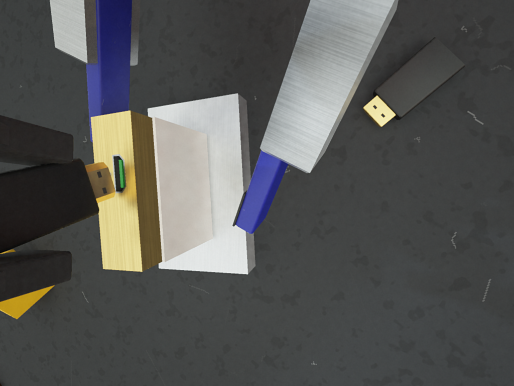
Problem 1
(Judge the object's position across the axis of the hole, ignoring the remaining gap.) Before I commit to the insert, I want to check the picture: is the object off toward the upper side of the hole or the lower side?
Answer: It's off toward the lower side in the picture.
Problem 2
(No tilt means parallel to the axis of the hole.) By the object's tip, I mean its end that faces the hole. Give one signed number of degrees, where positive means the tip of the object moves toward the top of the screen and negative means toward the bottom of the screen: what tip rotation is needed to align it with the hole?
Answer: -15.3
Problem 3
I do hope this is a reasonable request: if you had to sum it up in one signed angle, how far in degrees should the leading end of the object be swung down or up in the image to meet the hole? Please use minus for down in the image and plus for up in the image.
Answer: -15.3°
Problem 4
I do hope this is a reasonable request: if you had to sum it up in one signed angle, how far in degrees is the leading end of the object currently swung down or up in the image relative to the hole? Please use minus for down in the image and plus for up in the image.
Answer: +15.3°
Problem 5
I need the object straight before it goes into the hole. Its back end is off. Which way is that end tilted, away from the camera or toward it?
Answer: Away from the camera.
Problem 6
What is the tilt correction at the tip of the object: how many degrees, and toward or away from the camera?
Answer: 8.4° away from the camera
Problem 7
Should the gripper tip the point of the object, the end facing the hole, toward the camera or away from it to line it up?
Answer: Away from it
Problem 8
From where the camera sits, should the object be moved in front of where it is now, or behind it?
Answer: in front
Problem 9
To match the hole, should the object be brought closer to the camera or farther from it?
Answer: Closer
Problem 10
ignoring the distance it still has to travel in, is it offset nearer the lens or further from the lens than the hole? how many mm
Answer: further from the lens, 1.4 mm
